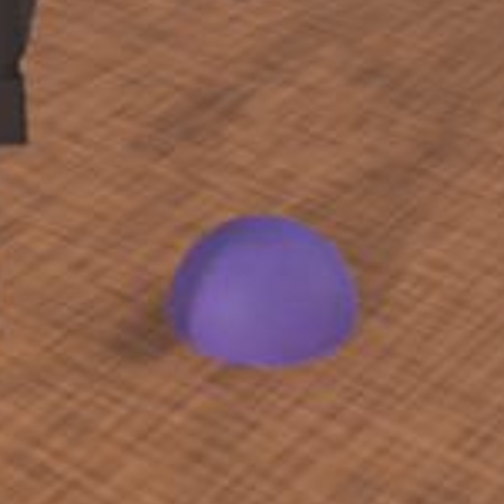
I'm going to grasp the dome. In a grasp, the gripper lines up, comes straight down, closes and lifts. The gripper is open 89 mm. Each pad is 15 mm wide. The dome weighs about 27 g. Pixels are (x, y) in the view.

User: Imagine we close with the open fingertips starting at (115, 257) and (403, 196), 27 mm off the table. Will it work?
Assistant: No.
